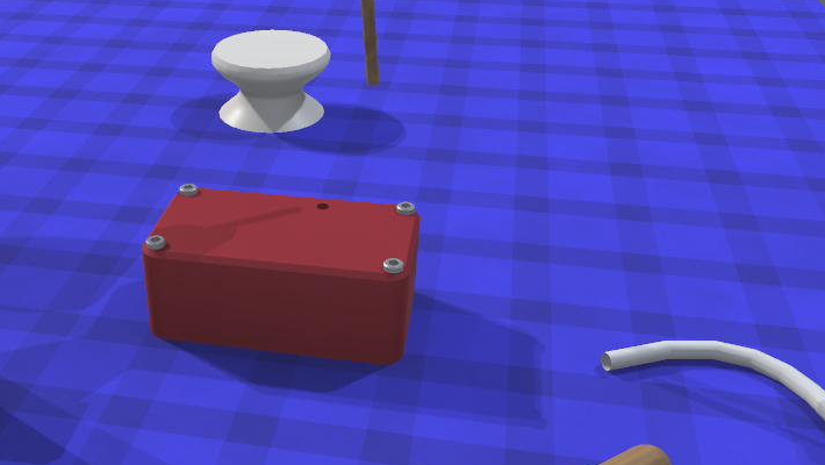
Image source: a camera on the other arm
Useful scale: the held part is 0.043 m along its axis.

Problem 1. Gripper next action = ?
Tilt the held part's tail end 6.5 deg right, pivoting on its tip. Move the held part 16 mm left and 15 mm closer to the camera. Then push it straight in.
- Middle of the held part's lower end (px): (373, 82)
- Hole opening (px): (322, 206)
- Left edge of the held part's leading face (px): (366, 83)
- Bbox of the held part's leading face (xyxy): [366, 80, 379, 85]
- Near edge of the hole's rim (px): (322, 209)
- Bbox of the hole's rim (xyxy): [316, 203, 329, 209]
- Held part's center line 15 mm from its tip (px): (370, 39)
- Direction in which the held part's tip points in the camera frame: [0.13, 0.82, 0.56]
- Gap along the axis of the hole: 41 mm
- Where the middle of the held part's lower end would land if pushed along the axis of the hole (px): (368, 188)
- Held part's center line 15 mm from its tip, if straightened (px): (375, 39)
